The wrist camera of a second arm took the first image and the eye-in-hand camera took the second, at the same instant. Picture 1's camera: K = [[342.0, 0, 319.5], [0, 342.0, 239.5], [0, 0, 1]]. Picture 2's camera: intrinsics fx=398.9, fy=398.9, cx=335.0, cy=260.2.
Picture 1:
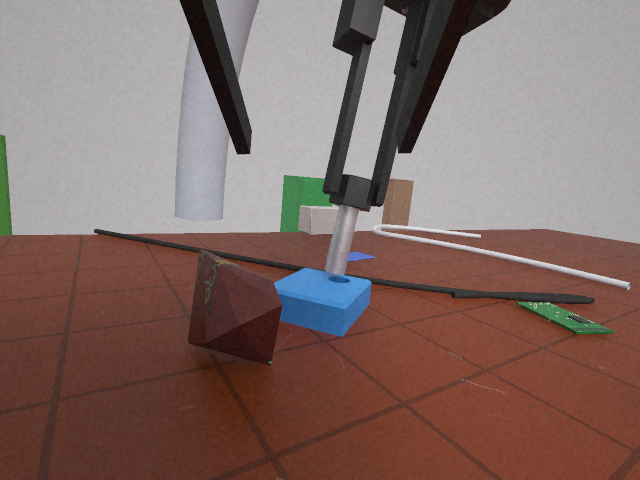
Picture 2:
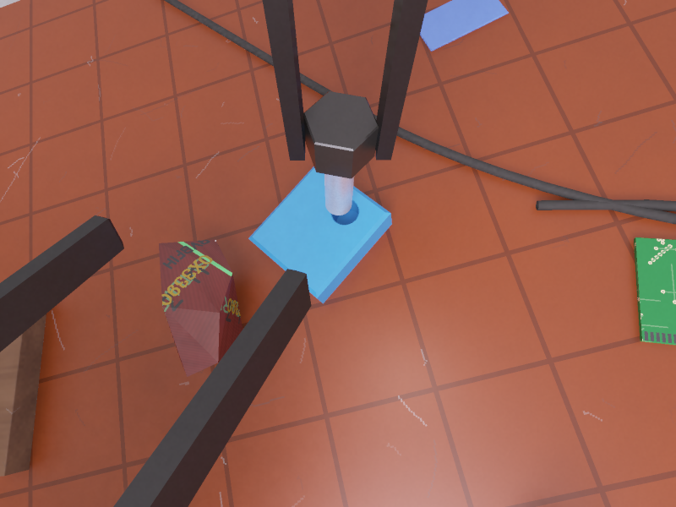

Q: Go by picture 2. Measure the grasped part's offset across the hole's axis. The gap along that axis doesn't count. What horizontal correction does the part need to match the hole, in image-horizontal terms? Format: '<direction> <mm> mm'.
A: right 1.4 mm
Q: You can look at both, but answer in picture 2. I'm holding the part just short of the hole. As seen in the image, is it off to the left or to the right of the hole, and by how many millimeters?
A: To the left, 1.4 mm
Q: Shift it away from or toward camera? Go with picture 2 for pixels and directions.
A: Toward
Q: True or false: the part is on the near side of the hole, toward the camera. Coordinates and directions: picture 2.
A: False
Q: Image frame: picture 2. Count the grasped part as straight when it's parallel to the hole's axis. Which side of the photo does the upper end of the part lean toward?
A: The right.
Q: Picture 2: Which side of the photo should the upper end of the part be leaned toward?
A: The left.
